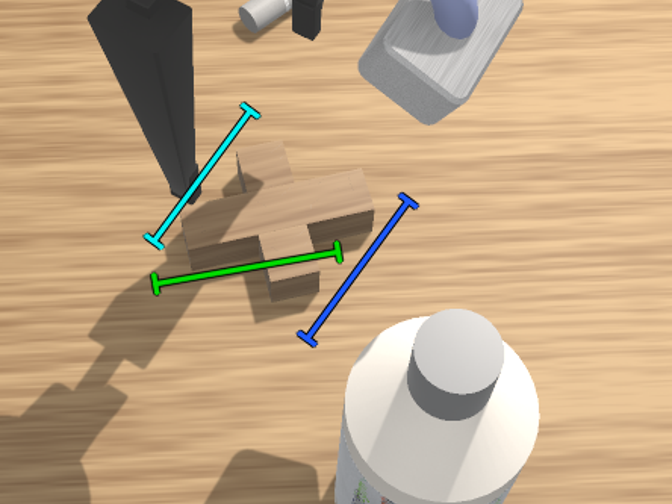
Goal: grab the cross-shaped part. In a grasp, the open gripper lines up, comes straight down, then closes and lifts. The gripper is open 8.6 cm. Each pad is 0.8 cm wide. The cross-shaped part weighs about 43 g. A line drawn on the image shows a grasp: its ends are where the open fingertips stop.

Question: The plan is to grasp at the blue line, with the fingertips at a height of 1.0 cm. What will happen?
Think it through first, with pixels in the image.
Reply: Open fingertips: [307, 338] and [408, 200]
Way in: clear.
Between the pads: nothing. They close 0.4 cm to the side of it.
Answer: The fingers miss it, and close on air.
